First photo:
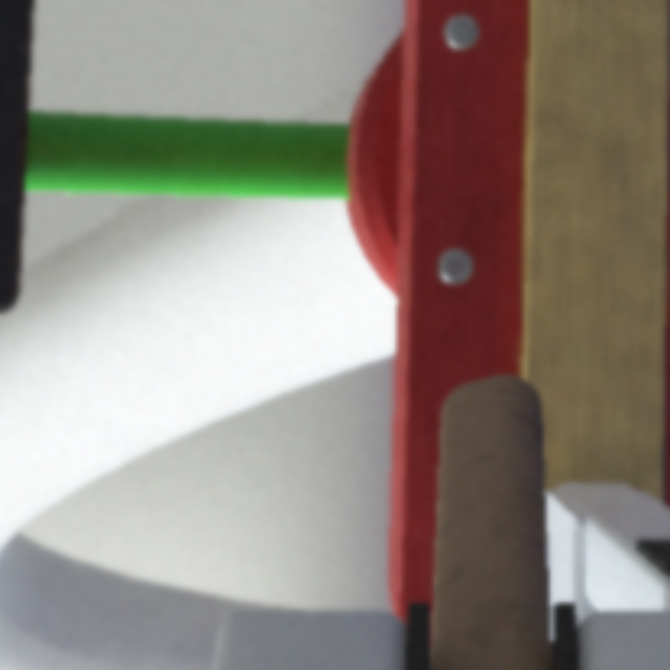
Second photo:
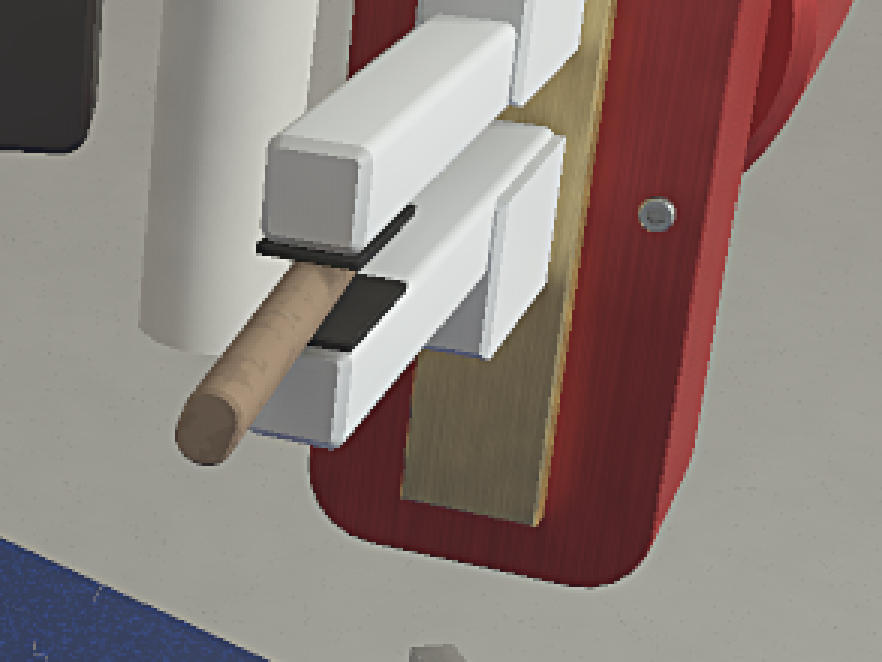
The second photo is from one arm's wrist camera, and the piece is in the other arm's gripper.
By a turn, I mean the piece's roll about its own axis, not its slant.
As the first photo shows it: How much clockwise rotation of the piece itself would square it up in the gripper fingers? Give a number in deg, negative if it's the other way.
16

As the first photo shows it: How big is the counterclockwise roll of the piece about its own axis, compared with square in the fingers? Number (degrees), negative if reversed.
16
